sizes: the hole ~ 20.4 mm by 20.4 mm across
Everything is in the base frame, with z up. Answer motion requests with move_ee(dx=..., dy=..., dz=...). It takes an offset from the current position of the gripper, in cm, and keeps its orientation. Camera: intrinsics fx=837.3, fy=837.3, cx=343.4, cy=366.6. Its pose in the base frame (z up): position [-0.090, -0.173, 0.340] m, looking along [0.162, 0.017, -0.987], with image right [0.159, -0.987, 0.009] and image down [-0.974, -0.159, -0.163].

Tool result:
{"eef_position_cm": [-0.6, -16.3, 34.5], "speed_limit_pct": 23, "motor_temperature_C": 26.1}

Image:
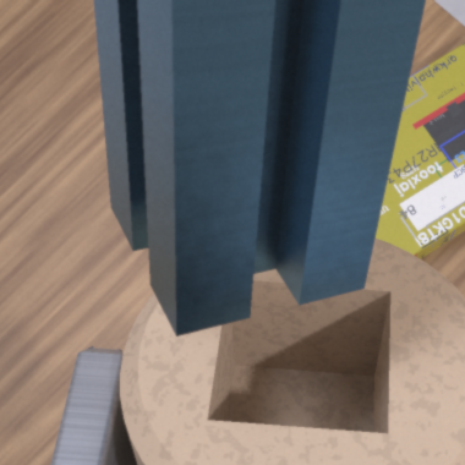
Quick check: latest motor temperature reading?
26.1 C
